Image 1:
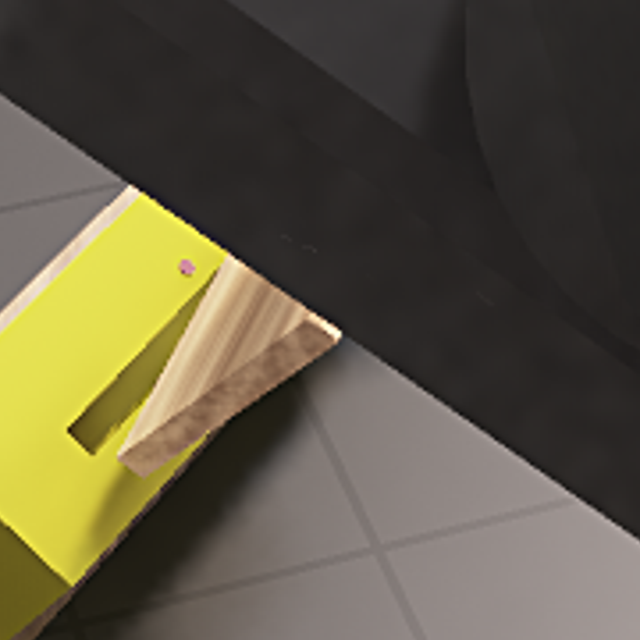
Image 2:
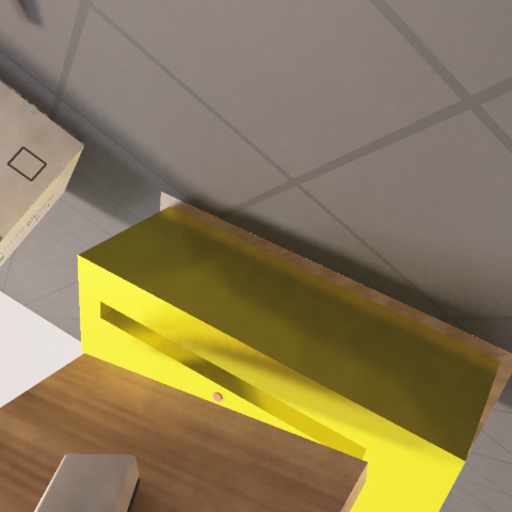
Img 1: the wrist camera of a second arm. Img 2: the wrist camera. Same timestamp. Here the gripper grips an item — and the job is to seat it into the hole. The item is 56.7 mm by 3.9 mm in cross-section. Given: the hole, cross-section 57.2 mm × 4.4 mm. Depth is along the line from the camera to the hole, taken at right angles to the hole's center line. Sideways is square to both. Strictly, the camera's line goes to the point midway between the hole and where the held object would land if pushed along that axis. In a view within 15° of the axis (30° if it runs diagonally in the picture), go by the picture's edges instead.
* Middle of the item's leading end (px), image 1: (228, 286)
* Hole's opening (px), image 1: (215, 297)
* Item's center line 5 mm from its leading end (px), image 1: (249, 269)
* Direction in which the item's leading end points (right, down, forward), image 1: [-0.47, 0.33, 0.82]
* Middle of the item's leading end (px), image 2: (211, 409)
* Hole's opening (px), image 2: (221, 377)
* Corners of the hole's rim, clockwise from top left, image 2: (100, 300), (366, 448), (360, 465), (100, 318)
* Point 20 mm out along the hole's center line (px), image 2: (144, 454)
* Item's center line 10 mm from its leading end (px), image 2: (172, 447)
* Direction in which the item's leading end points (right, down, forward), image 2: [0.45, -0.36, 0.82]
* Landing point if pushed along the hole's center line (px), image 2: (234, 385)
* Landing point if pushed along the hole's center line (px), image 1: (202, 311)
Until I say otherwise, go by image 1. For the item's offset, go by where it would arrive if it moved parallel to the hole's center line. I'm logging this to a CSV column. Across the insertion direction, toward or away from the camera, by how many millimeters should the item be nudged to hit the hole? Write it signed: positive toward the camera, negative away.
-2.9
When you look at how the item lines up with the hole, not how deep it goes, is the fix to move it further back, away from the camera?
Yes
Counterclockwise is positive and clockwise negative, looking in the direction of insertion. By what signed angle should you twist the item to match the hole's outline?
-12°
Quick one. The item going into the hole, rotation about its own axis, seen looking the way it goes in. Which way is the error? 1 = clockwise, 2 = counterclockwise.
2
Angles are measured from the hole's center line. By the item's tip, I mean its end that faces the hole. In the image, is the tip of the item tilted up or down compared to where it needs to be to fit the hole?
up
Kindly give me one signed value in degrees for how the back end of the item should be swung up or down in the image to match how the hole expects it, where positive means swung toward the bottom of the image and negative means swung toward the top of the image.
-4°
